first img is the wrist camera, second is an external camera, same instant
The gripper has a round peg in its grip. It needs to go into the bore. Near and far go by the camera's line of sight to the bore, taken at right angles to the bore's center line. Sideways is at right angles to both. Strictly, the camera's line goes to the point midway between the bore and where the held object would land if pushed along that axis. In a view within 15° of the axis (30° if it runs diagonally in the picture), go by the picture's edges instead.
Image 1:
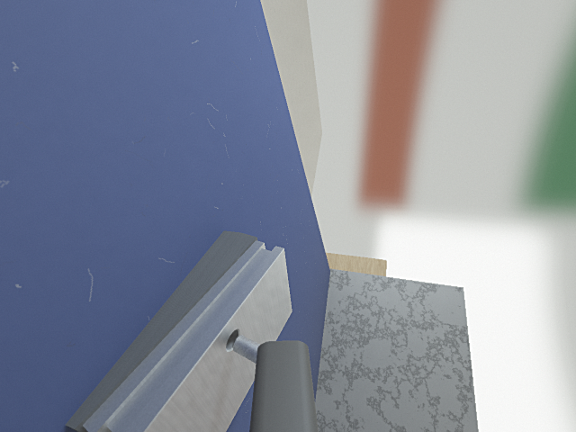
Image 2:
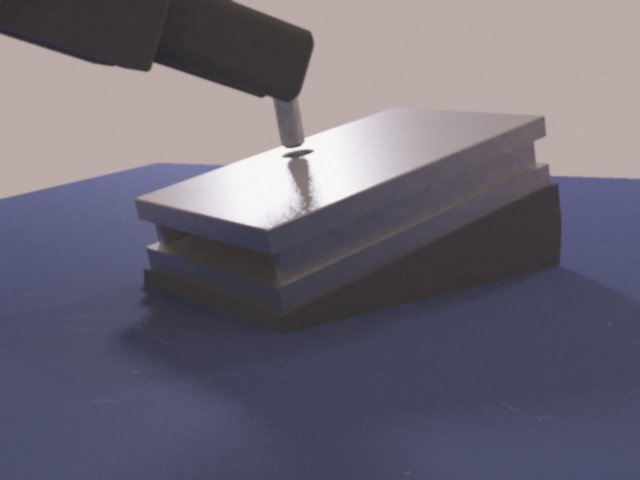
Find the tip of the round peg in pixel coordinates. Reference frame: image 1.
(236,342)
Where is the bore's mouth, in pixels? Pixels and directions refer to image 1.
(233,340)
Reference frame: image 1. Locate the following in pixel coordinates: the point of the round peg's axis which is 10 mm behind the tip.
(253,351)
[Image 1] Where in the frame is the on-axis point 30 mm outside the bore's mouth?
(288,369)
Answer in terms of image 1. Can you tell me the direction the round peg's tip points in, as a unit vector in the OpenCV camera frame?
[-0.88, -0.20, 0.43]
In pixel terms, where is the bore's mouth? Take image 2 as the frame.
(297,153)
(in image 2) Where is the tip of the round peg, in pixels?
(293,146)
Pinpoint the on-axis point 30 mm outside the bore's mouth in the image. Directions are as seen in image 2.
(280,55)
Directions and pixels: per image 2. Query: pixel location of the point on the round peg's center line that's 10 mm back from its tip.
(288,114)
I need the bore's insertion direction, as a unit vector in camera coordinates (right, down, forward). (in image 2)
[0.17, 0.93, 0.32]
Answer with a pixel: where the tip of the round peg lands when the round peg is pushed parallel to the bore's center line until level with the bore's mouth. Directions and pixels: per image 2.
(295,153)
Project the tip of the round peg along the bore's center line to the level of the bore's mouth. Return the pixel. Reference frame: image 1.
(232,340)
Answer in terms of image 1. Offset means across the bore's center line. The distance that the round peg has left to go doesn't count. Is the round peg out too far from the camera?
No
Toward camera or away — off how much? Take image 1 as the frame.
0.9 mm toward the camera.
